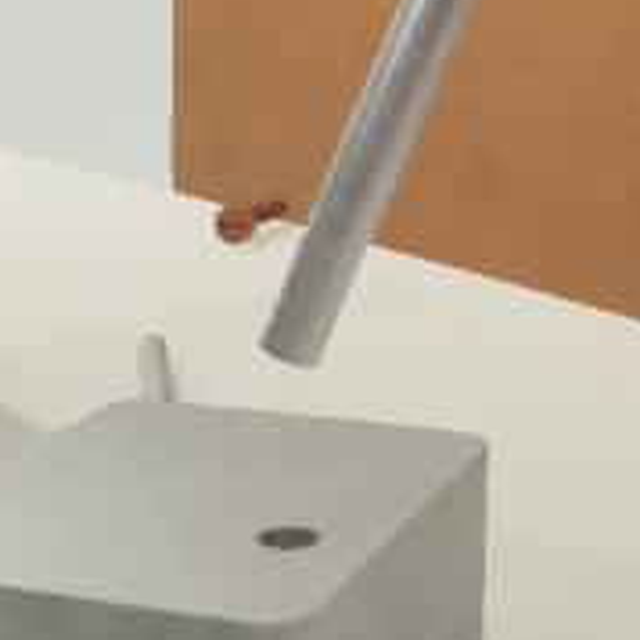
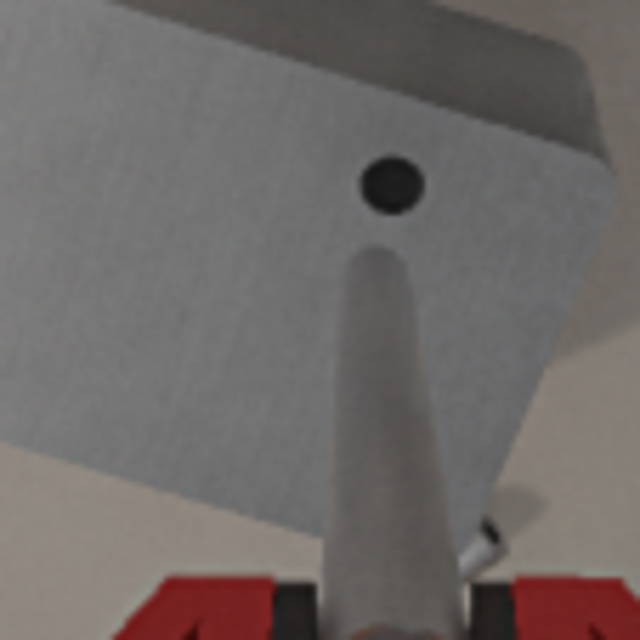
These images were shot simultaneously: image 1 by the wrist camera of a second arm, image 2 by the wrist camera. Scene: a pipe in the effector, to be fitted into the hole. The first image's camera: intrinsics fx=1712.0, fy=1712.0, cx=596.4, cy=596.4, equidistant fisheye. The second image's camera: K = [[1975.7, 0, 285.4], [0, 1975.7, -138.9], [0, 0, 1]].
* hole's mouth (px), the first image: [288, 538]
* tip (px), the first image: [288, 355]
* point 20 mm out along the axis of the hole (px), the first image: [287, 349]
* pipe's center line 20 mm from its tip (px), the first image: [363, 173]
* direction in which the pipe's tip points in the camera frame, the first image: [-0.41, 0.86, 0.31]
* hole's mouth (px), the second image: [392, 185]
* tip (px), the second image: [376, 281]
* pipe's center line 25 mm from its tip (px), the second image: [378, 329]
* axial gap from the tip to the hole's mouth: 19.0 mm
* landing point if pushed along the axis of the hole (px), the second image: [376, 186]
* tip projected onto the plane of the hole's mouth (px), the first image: [289, 532]

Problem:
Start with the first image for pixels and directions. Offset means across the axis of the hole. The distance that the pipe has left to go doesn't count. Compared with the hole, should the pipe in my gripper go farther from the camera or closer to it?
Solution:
It should go closer to the camera.

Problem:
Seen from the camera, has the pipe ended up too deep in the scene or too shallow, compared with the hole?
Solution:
Too deep

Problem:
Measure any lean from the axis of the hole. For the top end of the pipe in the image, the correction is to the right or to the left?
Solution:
left
